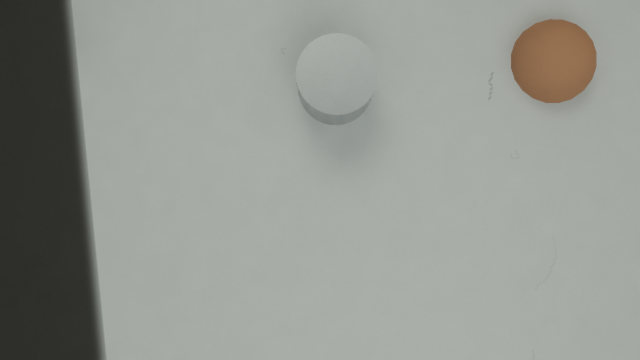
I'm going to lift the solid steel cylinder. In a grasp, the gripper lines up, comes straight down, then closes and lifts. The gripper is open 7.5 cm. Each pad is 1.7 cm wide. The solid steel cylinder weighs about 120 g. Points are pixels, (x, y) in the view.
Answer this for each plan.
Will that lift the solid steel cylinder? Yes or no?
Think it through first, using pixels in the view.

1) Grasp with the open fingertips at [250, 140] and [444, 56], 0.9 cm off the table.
Way in: clear.
The fingers overlap it by 1.6 cm from their tips.
Width at the pads: 2.7 cm
Once gripped, the pads press on it head-on.
Weight: about 120 g
Center of mass: [336, 81], 0.7 cm horizontally from the middle of where it's gripped
The pads can hold that.
Answer: Yes
